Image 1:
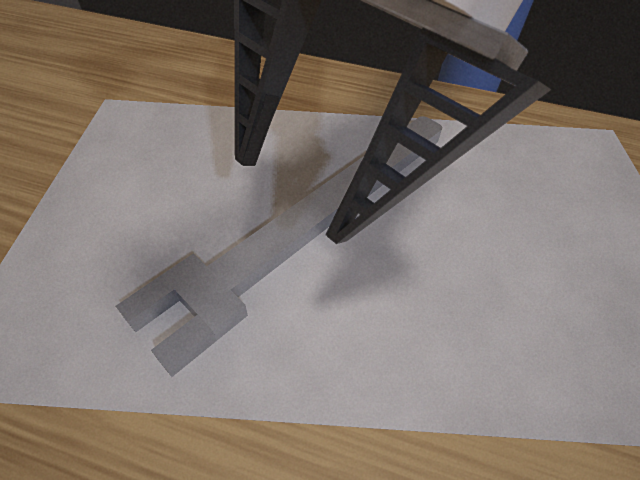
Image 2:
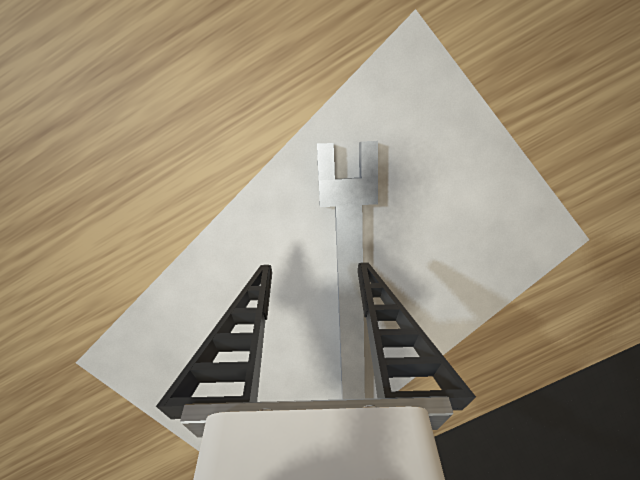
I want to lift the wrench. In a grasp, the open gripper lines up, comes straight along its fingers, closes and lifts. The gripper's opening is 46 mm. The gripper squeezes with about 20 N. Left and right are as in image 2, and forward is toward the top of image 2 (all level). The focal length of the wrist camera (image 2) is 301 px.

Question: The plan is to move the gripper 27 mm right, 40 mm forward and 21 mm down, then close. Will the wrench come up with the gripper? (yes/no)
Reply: no

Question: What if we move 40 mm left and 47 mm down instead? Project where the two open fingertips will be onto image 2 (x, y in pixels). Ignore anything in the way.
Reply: (222, 245) and (290, 244)

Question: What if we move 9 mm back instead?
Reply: (272, 284) and (357, 282)
